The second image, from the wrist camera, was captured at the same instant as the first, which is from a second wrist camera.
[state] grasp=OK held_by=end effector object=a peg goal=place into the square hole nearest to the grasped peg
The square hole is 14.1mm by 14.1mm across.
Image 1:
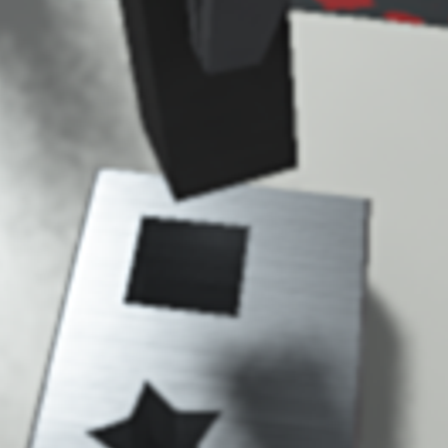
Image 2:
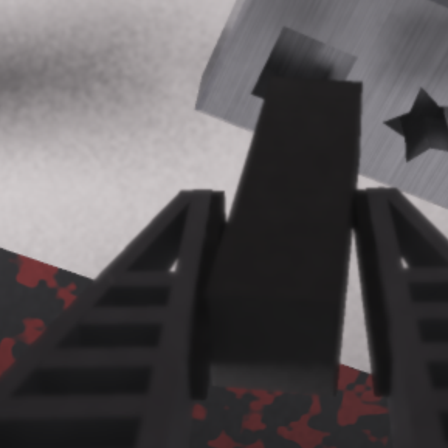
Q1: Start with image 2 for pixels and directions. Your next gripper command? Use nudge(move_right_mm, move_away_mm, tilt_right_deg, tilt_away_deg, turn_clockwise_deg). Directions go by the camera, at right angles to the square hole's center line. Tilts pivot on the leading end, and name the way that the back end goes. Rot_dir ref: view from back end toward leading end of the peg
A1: nudge(-1.7, 2.8, 8, -4, 25)

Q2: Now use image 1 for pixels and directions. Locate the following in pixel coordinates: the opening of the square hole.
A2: (187, 264)

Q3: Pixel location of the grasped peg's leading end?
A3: (217, 148)

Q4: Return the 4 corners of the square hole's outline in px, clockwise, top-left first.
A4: (140, 214), (250, 226), (238, 318), (121, 304)

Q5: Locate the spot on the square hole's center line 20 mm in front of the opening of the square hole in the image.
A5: (188, 152)

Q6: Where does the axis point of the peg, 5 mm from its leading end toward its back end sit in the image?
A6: (213, 112)

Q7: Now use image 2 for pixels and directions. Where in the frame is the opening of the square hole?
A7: (303, 75)

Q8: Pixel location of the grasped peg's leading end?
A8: (316, 117)

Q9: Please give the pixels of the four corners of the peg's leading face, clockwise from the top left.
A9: (271, 75), (362, 80), (360, 157), (273, 151)

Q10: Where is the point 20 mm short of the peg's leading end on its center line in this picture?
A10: (301, 197)

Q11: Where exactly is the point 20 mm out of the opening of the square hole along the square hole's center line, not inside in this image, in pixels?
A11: (306, 130)

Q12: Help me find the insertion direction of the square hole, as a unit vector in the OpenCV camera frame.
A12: [-0.03, -0.42, 0.90]

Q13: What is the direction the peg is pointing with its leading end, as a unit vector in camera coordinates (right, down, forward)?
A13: [0.11, -0.49, 0.87]

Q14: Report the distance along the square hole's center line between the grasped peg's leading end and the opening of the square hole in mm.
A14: 21.3 mm

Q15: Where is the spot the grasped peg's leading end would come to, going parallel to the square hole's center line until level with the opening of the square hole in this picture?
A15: (312, 60)

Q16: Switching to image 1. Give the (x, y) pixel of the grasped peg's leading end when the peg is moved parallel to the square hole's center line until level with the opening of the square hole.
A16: (213, 268)
